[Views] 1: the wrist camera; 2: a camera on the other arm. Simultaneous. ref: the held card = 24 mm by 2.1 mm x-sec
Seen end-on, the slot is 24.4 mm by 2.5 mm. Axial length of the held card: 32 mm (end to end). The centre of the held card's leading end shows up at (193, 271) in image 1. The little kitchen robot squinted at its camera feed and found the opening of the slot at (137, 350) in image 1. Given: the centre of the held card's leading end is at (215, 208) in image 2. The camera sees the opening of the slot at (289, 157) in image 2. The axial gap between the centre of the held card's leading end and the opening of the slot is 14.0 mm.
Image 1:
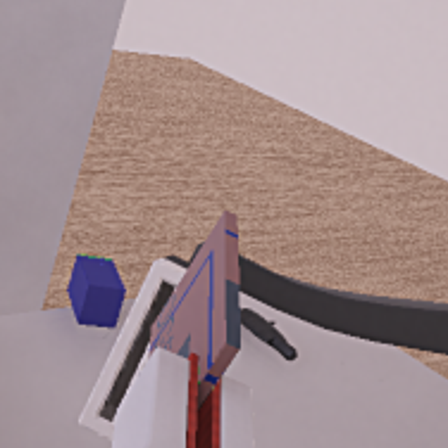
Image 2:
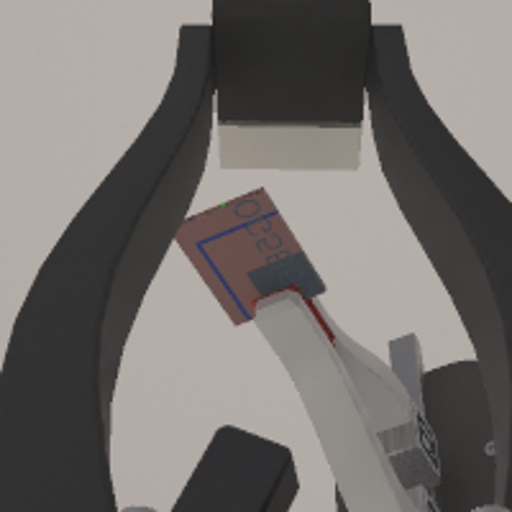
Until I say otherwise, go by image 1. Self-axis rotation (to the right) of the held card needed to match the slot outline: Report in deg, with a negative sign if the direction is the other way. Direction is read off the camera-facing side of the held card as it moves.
-4
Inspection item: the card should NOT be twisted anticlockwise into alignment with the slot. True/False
False
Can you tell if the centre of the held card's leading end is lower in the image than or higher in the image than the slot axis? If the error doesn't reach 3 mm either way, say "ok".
higher
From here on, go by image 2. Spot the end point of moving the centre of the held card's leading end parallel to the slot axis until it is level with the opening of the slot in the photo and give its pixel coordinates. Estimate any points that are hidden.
(212, 167)
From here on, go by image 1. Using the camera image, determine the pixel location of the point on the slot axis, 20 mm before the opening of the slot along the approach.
(123, 366)
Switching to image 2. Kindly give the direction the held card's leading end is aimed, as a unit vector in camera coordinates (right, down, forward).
[-0.46, -0.78, -0.43]
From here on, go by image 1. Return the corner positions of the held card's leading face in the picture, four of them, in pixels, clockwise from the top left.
(225, 208), (237, 214), (163, 330), (151, 325)
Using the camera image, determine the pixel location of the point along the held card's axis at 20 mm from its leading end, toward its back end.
(189, 353)
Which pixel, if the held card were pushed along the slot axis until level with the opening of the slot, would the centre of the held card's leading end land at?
(197, 268)
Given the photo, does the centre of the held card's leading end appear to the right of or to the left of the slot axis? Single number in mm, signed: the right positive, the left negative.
10
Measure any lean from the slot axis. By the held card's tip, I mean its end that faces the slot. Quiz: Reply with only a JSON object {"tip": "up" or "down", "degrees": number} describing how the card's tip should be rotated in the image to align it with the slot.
{"tip": "down", "degrees": 31}
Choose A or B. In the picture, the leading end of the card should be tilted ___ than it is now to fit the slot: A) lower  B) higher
A
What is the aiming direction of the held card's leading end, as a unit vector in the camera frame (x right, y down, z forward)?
[-0.02, -0.39, 0.92]
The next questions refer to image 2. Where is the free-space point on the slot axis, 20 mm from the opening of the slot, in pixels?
(288, 215)
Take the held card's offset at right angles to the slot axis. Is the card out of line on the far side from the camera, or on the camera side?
On the camera side, 2 mm.
